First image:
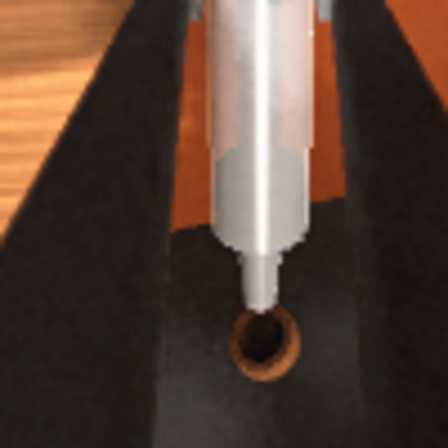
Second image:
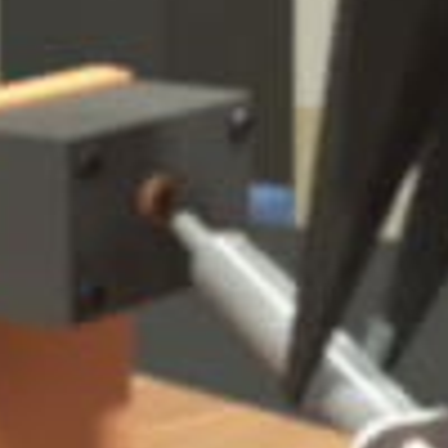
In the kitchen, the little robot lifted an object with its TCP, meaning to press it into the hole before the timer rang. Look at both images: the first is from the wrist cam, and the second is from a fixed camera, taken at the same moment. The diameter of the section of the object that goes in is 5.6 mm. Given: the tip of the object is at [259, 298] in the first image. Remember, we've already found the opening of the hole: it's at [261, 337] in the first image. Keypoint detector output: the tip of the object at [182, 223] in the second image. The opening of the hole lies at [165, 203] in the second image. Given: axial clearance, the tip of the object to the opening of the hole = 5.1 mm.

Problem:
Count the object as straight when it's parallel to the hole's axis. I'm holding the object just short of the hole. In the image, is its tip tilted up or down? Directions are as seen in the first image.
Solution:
Down
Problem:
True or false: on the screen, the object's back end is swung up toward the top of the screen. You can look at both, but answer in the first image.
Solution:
True
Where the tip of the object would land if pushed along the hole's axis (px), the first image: [271, 312]
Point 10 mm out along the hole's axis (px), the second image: [208, 208]
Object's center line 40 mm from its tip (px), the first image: [259, 45]
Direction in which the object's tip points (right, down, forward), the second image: [-0.57, -0.60, 0.56]
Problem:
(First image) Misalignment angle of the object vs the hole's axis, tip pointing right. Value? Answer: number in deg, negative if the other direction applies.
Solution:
-17
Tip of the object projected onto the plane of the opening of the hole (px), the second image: [160, 220]
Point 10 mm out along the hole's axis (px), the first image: [236, 309]
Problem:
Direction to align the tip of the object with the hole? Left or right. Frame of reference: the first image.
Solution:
Left
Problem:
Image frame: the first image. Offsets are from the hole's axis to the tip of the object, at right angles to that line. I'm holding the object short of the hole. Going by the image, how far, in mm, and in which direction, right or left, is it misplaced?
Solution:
2 mm, right
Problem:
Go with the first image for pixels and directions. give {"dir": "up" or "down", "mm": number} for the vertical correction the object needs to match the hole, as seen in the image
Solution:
{"dir": "down", "mm": 3}
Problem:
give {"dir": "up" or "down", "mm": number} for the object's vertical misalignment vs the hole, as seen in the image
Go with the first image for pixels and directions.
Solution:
{"dir": "up", "mm": 3}
